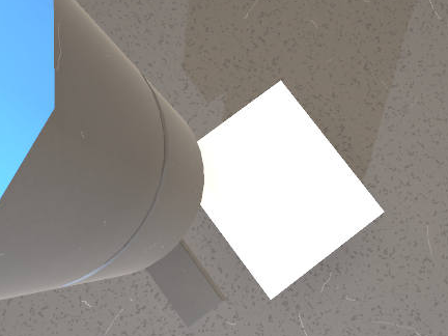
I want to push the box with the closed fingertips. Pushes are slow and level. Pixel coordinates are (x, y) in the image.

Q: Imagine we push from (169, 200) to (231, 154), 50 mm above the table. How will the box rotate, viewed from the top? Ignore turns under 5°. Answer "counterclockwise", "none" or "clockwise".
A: clockwise
